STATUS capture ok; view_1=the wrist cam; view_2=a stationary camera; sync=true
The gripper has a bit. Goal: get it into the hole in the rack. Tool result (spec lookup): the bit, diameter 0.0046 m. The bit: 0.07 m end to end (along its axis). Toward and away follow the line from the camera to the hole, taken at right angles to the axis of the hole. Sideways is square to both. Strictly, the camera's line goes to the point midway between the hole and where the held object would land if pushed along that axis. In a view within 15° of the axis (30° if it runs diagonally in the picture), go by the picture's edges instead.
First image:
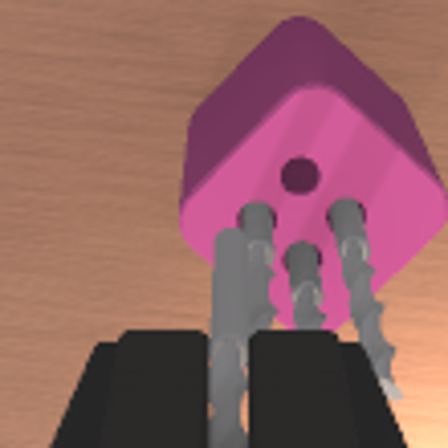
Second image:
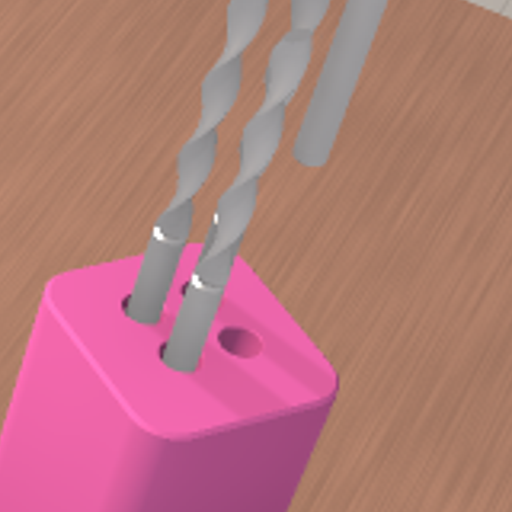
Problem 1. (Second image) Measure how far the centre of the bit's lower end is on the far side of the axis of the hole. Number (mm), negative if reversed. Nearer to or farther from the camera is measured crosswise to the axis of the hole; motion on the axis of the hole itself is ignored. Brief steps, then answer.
The second image: leading end at [308, 157], hole at [241, 341]
The first image: leading end at [231, 242], hole at [300, 176]
Let g be the gap along the axis, d the offset away from the second image's camera, and s the offset to the right in the second image
s ≈ -0.4 mm
In the second image it looks 25.3 mm out along the axis: 0.77 g + 0.64 d = 25.3
In the first image it looks -10.3 mm across the axis (right is positive): -0.99 d + 0.14 s = -10.3
Solving: g = 24.3 mm, d = 10.3 mm
Answer: 10.3
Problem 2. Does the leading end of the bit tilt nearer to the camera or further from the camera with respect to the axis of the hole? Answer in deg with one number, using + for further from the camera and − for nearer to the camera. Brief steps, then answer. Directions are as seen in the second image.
If it were straight, the bit would be seen about 54° from end-on
It's seen about 55° from end-on
Its back end leans 55 - 54 = 1° further from the camera, so its leading end points nearer to the camera
Answer: -1
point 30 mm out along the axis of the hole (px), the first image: [312, 255]
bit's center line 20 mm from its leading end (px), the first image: [230, 308]
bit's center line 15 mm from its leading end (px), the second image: [343, 65]
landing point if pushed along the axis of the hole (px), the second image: [255, 295]
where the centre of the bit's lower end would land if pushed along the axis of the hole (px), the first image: [231, 179]
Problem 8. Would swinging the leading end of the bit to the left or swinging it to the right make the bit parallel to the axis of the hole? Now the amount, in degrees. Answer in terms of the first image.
0 deg
